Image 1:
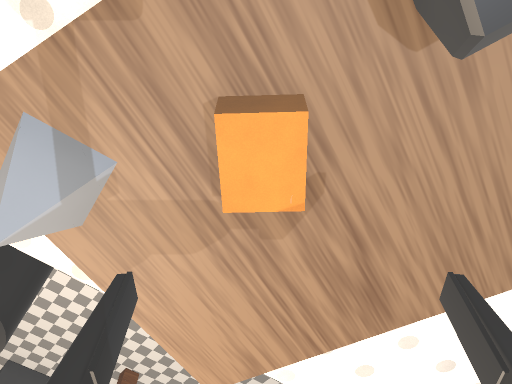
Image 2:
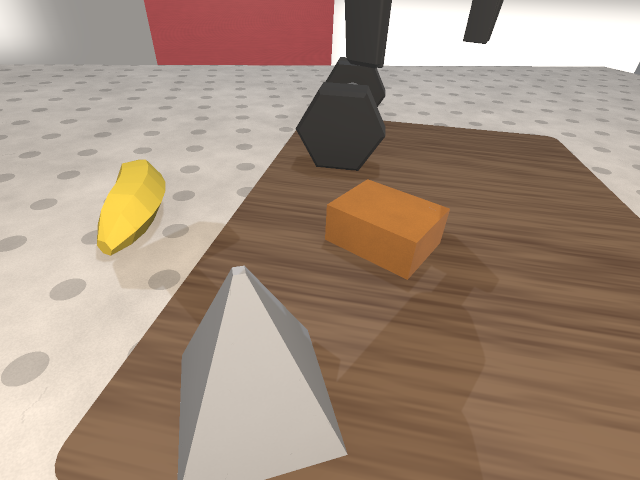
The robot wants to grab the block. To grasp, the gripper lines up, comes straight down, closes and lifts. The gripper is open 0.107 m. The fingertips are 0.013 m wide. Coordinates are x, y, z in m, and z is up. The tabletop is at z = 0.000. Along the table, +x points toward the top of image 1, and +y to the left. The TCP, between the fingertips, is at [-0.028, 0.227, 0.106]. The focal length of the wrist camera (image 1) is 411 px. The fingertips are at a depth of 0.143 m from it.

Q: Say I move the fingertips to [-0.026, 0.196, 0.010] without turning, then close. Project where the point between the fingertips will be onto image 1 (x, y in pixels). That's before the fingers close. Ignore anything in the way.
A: [335, 155]

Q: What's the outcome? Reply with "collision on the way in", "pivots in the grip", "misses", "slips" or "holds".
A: collision on the way in

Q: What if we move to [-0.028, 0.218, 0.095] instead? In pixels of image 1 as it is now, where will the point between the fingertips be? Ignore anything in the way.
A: [311, 264]

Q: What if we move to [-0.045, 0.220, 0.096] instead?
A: [303, 297]

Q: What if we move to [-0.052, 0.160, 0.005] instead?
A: [392, 190]

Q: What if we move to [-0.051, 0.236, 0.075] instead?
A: [262, 271]

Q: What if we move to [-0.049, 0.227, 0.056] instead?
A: [280, 242]

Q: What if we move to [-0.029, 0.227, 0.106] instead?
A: [288, 286]

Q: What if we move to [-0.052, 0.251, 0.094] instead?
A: [226, 306]
